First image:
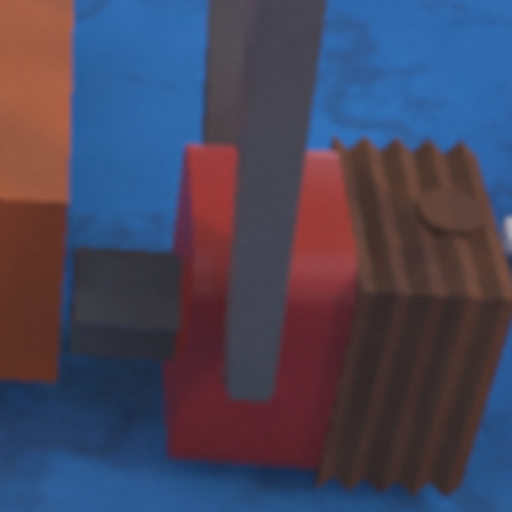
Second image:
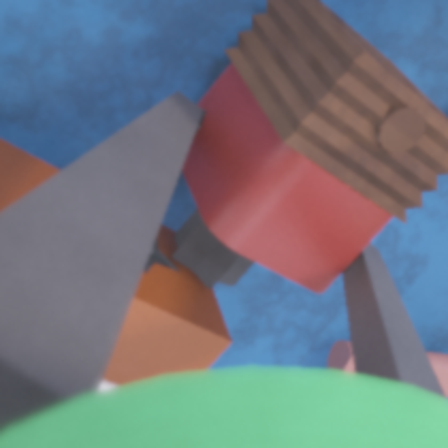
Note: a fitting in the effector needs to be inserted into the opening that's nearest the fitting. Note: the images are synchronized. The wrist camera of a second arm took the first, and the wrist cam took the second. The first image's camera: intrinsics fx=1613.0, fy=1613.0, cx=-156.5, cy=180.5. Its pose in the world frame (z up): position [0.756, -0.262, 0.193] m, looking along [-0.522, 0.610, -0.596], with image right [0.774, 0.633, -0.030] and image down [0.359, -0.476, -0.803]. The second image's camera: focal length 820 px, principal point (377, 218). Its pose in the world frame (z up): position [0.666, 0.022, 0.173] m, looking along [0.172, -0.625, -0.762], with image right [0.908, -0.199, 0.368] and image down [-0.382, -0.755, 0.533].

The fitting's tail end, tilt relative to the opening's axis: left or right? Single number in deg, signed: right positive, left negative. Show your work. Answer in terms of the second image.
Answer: Tip at (199, 265)
50 mm back along its center line: (347, 95)
If it were straight, that would be at (347, 95)
The difference has a component of 0.0 px right
At about 4.79 px/mm, that's 0.0 / 4.79 = 0.0 mm
Its tail end leans asin(0.0 / 50) = 0° that way
Final answer: 0
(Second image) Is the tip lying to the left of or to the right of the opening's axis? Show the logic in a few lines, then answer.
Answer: Tip at (199, 265), opening at (137, 243)
Gap along the axis ≈ 1.8 mm
Pushed straight in, it lands at (194, 271)
Its miss has a component of 61.2 px right
Scale that way ≈ 4.69 px/mm
Offset = 61.2 / 4.69 = 13.0 mm
Final answer: right
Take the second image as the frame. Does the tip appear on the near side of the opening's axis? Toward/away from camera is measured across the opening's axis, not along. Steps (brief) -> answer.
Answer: The second image: tip at (199, 265), opening at (137, 243)
The first image: tip at (72, 296), opening at (63, 235)
Let g be the gap along the axis, d the offset away from the second image's camera, and s the offset to the right in the second image
s ≈ 13.1 mm
In the second image it looks 4.4 mm out along the axis: 0.92 g + 0.39 d - 0.02 s = 4.4
In the first image it looks 9.6 mm across the axis (down is positive): 0.99 d + 0.15 s = 9.6
Solving: g = 1.8 mm, d = 7.7 mm
Final answer: no
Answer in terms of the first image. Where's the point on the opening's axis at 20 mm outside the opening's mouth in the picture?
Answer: (185, 242)
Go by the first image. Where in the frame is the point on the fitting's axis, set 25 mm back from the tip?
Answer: (233, 305)
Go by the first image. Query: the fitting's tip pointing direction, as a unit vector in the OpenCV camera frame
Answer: [-0.99, -0.05, 0.12]
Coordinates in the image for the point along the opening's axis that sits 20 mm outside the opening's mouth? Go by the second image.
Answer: (196, 173)
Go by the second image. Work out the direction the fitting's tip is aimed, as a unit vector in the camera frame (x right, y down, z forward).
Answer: [-0.66, 0.72, 0.19]
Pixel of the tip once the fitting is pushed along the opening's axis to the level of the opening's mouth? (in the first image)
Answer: (61, 295)
